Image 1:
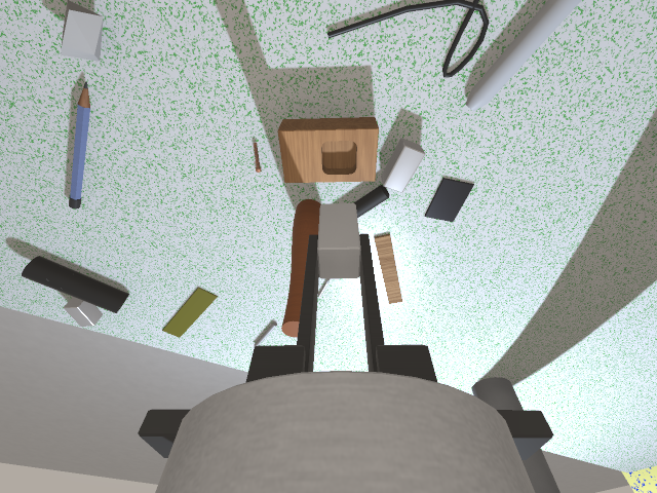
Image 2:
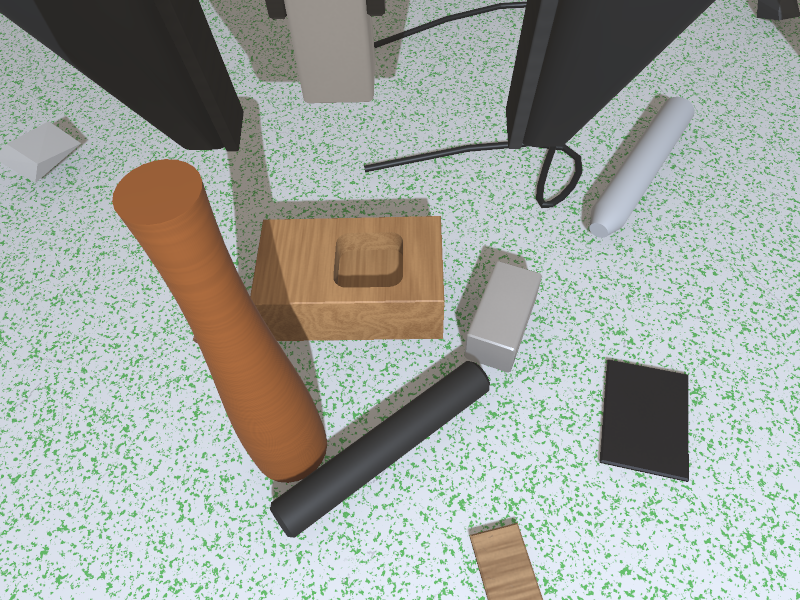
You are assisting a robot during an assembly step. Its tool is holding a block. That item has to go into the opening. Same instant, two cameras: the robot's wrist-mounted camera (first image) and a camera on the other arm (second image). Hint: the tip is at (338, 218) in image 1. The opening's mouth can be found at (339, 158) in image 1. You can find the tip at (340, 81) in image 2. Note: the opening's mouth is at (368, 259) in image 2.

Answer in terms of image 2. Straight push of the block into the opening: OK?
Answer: Yes. It's lined up and straight, so push it straight in.
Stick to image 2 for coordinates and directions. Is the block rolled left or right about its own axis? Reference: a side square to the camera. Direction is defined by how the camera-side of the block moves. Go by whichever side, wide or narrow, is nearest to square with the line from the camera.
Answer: Left
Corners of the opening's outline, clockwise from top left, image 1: (320, 141), (357, 140), (356, 174), (322, 174)
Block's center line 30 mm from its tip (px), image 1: (339, 256)
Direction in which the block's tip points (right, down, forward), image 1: [0.01, -0.62, 0.78]
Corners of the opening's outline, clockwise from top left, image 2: (336, 233), (403, 231), (403, 286), (332, 287)
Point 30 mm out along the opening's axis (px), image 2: (361, 202)
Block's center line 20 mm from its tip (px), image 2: (331, 9)
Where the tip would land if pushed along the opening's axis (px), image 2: (365, 259)
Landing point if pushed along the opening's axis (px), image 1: (337, 158)
